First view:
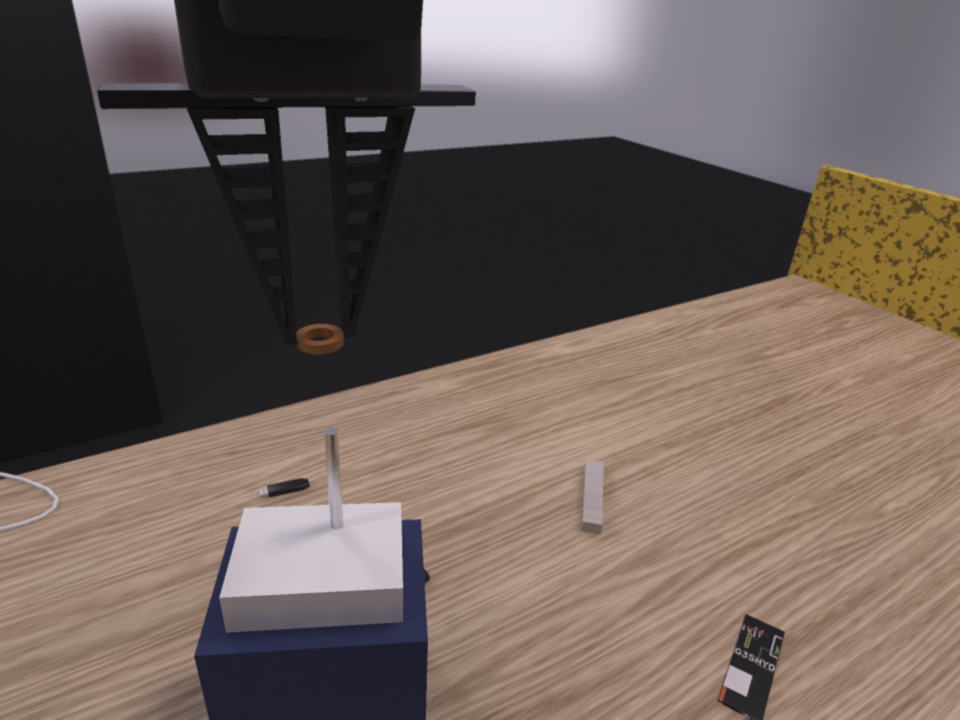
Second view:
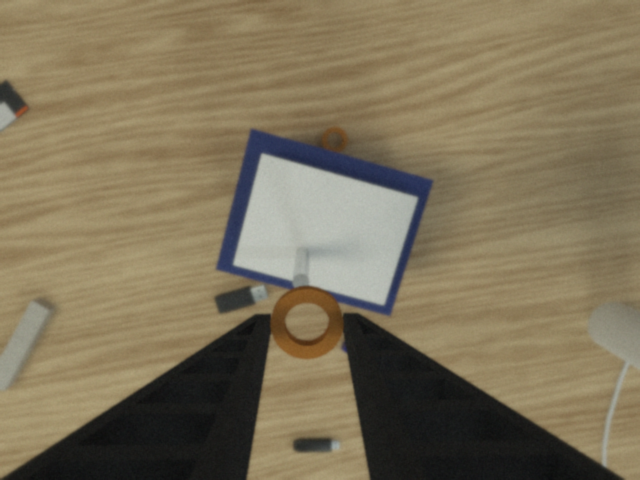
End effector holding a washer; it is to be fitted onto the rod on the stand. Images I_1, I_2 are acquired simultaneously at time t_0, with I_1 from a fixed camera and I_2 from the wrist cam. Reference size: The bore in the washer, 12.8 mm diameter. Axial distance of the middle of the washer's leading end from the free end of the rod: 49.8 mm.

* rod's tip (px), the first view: (330, 431)
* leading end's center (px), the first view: (320, 343)
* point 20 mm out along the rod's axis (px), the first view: (328, 396)
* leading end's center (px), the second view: (307, 319)
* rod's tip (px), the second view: (300, 281)
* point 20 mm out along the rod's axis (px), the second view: (300, 296)
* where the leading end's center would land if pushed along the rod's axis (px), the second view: (307, 277)
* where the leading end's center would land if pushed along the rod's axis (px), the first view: (326, 433)
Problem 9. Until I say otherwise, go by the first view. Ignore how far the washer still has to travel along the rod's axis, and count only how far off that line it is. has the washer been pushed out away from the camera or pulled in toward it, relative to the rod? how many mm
pulled in toward the camera, 2.0 mm
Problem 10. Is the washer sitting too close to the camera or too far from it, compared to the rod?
Too close
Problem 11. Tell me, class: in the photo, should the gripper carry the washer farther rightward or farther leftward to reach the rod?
It should carry it farther rightward.
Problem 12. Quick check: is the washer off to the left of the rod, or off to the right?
It's off to the left.
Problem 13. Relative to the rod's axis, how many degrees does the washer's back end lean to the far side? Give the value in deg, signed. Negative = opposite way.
0
